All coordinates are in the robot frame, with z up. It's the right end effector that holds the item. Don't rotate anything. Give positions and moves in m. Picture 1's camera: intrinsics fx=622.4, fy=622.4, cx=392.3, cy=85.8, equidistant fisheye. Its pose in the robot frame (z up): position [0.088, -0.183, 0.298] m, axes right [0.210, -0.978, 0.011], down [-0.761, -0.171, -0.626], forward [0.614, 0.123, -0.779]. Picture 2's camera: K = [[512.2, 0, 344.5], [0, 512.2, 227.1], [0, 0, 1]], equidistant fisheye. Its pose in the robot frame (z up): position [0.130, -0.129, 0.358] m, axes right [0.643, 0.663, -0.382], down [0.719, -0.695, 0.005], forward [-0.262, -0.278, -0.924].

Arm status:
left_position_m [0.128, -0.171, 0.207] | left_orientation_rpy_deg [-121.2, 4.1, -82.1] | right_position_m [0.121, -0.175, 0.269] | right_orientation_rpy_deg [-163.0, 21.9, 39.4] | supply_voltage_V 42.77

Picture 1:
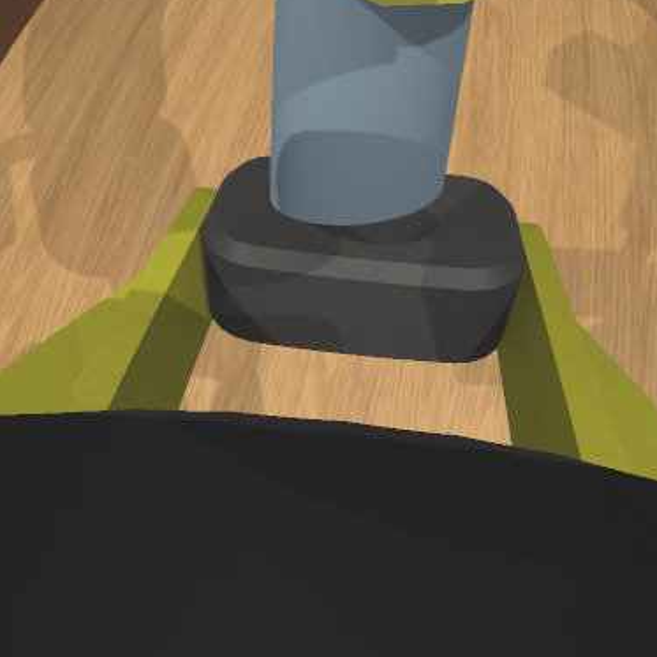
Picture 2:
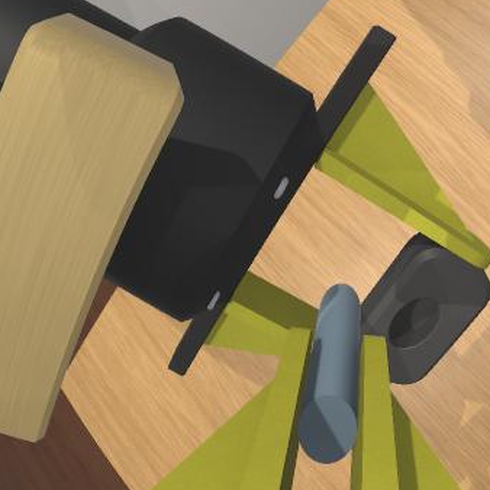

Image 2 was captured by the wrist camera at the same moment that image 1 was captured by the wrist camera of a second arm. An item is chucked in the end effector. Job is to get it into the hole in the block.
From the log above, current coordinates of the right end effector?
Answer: [0.121, -0.175, 0.269]

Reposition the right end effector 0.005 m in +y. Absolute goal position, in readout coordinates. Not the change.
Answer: [0.121, -0.170, 0.269]

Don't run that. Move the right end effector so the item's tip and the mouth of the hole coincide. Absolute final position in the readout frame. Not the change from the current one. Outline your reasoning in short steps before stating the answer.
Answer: Now at [0.121, -0.175, 0.269]
Move by [0.012, 0.002, -0.029]
x: 0.121 + 0.012 = 0.133
y: -0.175 + 0.002 = -0.173
z: 0.269 - 0.029 = 0.240
Final answer: [0.133, -0.173, 0.240]
